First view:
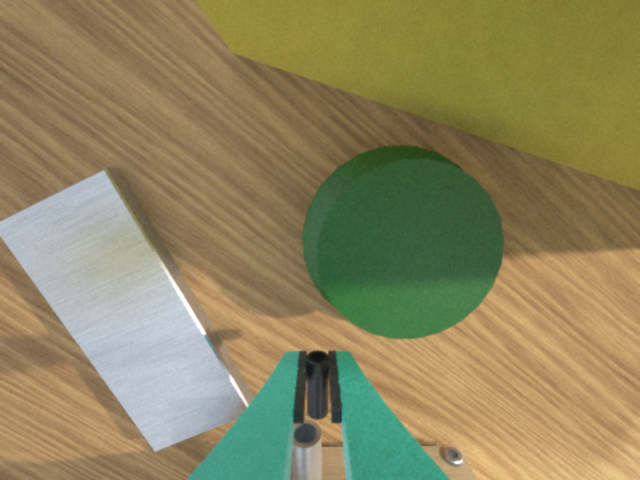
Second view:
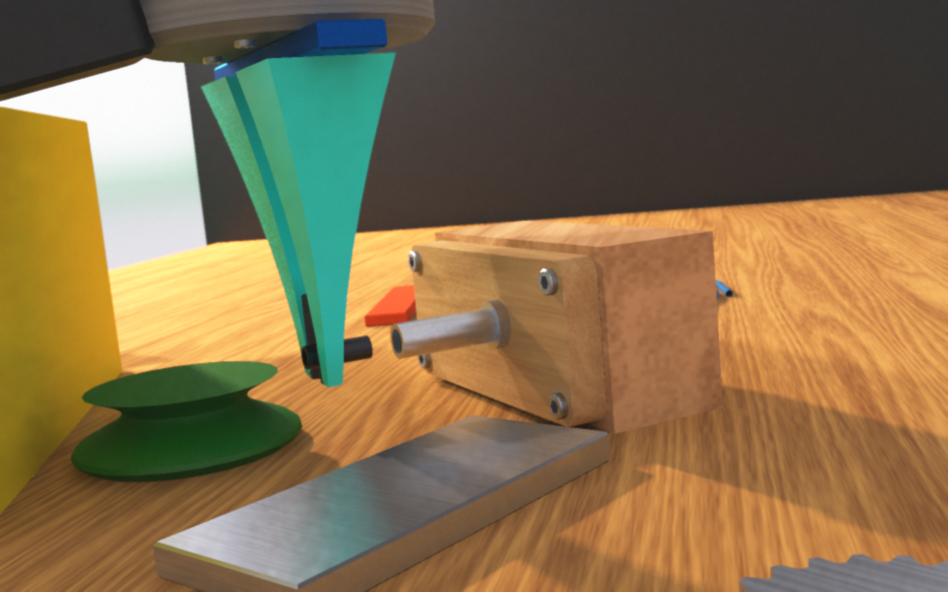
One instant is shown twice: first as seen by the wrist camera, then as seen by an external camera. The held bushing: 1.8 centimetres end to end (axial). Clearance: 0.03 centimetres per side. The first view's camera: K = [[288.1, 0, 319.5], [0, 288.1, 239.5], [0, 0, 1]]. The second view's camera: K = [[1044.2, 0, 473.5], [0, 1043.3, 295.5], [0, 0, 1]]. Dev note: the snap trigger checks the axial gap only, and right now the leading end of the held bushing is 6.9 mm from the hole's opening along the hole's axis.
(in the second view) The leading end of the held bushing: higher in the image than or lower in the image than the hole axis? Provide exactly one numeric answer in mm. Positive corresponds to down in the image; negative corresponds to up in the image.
+0.1

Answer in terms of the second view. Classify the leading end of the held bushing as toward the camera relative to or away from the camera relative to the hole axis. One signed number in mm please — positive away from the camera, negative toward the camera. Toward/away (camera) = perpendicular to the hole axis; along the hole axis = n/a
+3.8

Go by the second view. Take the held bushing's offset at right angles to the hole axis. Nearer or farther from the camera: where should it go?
nearer
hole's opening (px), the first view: (305, 432)
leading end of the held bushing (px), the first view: (317, 410)
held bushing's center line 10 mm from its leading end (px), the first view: (317, 380)
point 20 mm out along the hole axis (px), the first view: (304, 373)
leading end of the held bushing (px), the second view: (368, 346)
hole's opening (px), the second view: (397, 341)
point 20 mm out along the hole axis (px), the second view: (325, 353)
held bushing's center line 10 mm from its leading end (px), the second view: (332, 353)
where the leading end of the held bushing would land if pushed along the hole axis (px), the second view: (392, 342)
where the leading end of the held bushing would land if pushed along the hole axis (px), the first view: (317, 430)
